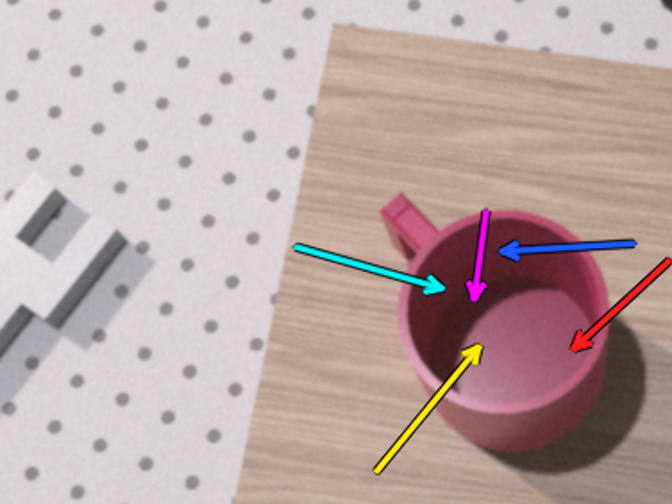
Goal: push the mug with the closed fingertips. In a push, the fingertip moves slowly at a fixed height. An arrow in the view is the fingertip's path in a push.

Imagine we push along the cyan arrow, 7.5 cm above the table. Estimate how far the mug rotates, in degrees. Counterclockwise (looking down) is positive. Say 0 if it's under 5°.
0
